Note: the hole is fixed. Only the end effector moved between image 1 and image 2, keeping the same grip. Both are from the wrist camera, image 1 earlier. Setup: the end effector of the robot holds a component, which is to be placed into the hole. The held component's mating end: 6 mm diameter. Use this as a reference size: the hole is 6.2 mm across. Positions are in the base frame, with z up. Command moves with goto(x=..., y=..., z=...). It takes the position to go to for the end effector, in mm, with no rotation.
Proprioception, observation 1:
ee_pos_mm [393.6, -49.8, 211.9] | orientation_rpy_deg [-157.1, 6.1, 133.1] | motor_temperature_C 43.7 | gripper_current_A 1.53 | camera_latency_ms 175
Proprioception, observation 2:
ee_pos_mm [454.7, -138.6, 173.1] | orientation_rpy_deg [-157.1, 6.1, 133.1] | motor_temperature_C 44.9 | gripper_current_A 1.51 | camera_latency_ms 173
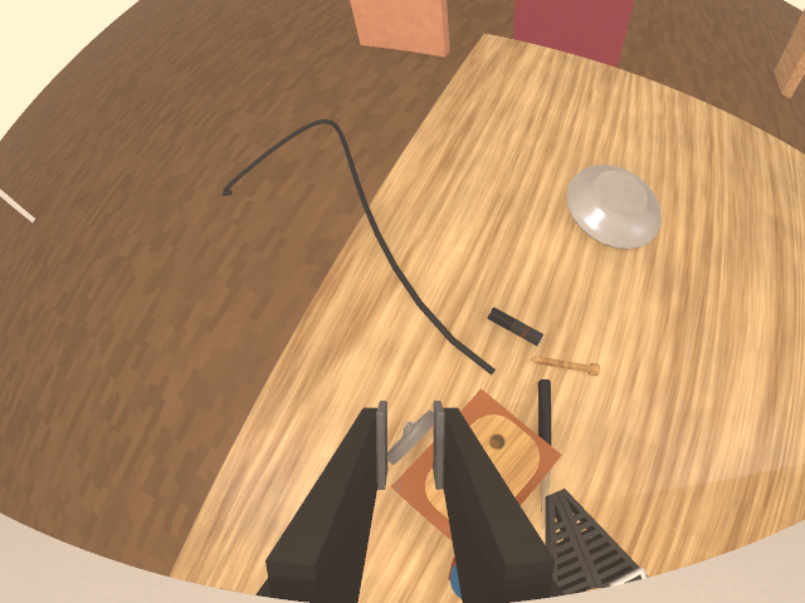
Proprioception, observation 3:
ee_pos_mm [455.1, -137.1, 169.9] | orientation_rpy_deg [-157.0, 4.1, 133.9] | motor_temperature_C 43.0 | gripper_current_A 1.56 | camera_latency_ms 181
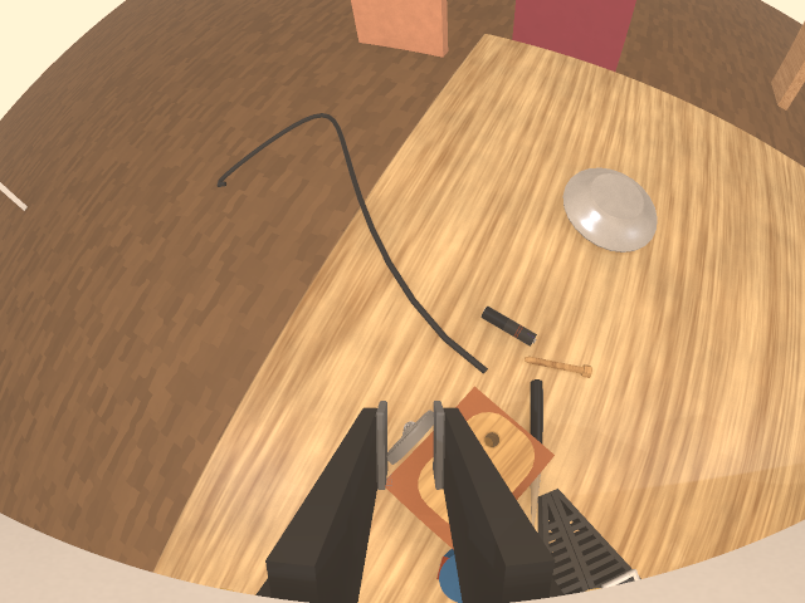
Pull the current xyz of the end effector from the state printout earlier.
[455.1, -137.1, 169.9]
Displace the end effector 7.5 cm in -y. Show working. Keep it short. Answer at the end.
Now at [455.1, -137.1, 169.9]
Move by [0.0, -75.0, 0.0]
x: 455.1 + 0.0 = 455.1
y: -137.1 - 75.0 = -212.1
z: 169.9 + 0.0 = 169.9
Answer: goto(x=455.1, y=-212.1, z=169.9)
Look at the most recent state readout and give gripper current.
1.56 A
